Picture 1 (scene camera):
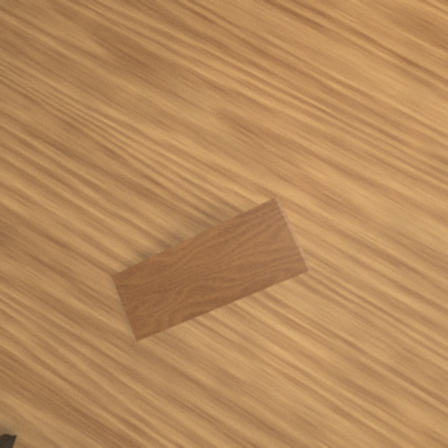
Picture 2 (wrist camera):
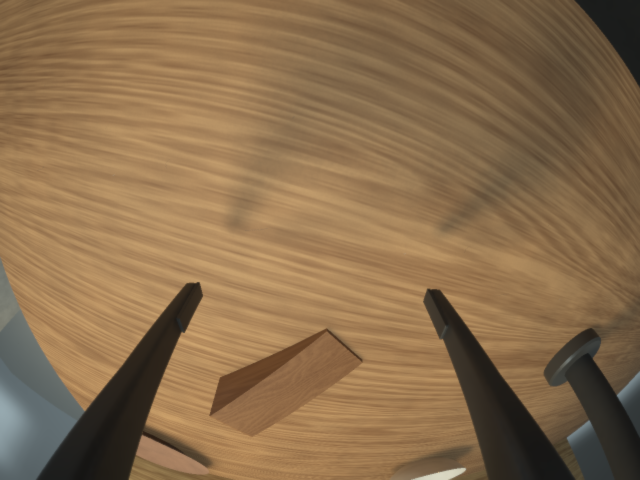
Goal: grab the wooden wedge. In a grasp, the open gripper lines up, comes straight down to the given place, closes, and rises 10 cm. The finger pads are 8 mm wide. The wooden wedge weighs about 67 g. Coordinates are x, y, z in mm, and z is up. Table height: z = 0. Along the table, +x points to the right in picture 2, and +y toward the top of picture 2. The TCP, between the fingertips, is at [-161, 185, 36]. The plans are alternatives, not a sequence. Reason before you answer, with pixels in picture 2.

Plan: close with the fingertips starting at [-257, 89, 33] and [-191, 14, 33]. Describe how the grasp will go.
Open fingertips: [184, 386] and [283, 435]
Their height above the table: 33 mm
Way in: clear.
The fingers overlap it by 5 mm from their tips.
Width at the pads: 46 mm
Once gripped, the pads press on it about 5° from head-on.
Weight: about 67 g
Center of mass: [268, 391], 28 mm horizontally from the middle of where it's gripped
The pads can hold that.
Answer: It's held firmly, and lifts cleanly.

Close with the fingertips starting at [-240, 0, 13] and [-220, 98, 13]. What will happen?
Open fingertips: [236, 418] and [233, 364]
Their height above the table: 13 mm
Way in: clear.
The fingers overlap it by 27 mm from their tips.
They meet a corner or a slope.
That's too steep for friction to hold.
Answer: It slips out as the fingers close.

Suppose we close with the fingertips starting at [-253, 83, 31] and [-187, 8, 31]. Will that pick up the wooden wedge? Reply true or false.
Open fingertips: [191, 390] and [287, 436]
Their height above the table: 31 mm
Way in: clear.
The fingers overlap it by 7 mm from their tips.
Width at the pads: 45 mm
Once gripped, the pads press on it head-on.
Weight: about 67 g
Center of mass: [268, 391], 29 mm horizontally from the middle of where it's gripped
The pads can hold that.
Answer: true

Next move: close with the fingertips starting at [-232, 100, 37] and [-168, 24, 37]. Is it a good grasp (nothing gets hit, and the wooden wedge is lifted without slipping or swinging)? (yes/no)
Open fingertips: [208, 388] and [308, 436]
Their height above the table: 37 mm
Way in: clear.
Between the pads: nothing. They close 7 mm short of it.
Answer: no

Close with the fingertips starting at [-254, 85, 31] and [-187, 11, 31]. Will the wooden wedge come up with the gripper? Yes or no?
Open fingertips: [189, 388] and [287, 435]
Their height above the table: 31 mm
Way in: clear.
The fingers overlap it by 7 mm from their tips.
Width at the pads: 45 mm
Once gripped, the pads press on it about 5° from head-on.
Weight: about 67 g
Center of mass: [268, 391], 28 mm horizontally from the middle of where it's gripped
The pads can hold that.
Answer: Yes
